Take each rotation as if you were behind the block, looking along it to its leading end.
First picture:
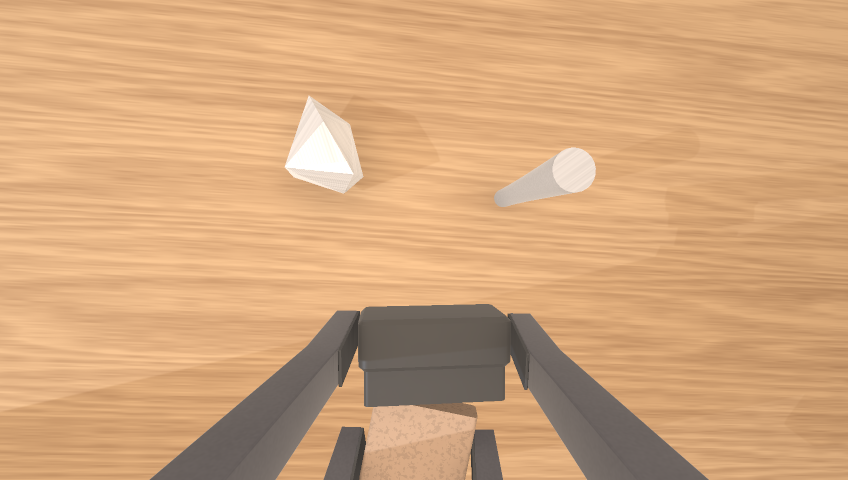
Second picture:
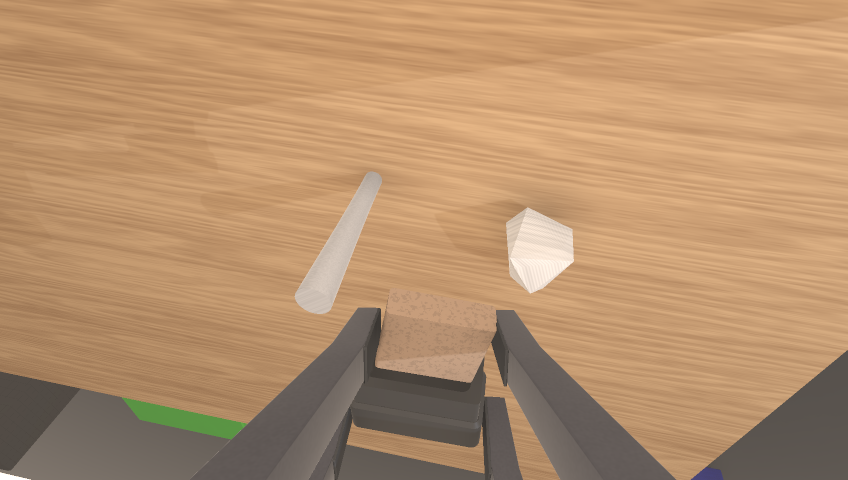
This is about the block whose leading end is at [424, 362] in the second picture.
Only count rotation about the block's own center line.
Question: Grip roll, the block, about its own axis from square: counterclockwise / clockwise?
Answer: Clockwise
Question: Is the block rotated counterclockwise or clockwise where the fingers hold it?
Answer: Clockwise
